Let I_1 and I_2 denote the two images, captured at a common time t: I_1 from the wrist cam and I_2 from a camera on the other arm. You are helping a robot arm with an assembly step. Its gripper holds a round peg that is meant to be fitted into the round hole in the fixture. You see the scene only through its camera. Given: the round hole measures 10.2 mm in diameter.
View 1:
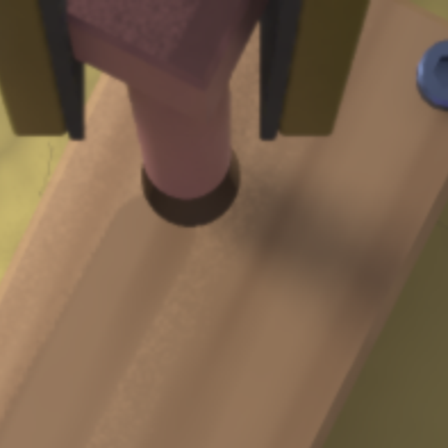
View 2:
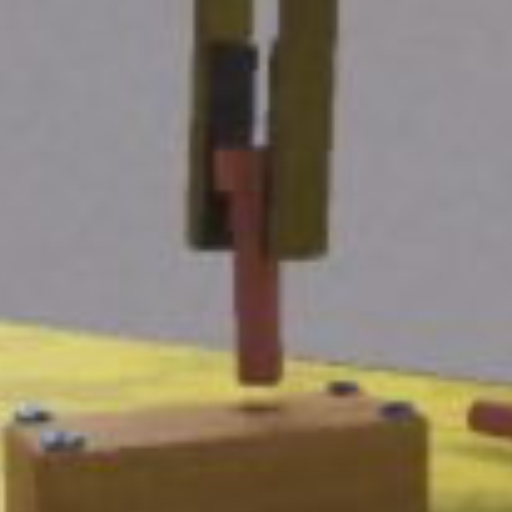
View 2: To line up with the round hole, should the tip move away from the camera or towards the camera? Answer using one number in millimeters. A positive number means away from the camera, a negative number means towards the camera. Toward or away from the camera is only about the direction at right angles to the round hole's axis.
-0.7
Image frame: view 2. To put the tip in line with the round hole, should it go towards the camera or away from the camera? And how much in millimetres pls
towards, 0.7 mm
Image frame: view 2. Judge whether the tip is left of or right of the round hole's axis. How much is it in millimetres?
right, 0.3 mm
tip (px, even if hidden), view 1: [187, 156]
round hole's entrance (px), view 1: [190, 176]
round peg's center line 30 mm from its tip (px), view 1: [174, 42]
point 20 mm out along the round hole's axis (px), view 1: [183, 112]
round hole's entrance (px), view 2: [258, 408]
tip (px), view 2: [259, 383]
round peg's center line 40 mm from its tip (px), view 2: [254, 167]
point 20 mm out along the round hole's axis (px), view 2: [256, 300]
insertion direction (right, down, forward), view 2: [0.01, 0.99, 0.12]
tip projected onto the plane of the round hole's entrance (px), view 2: [260, 407]
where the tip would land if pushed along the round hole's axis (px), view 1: [188, 169]
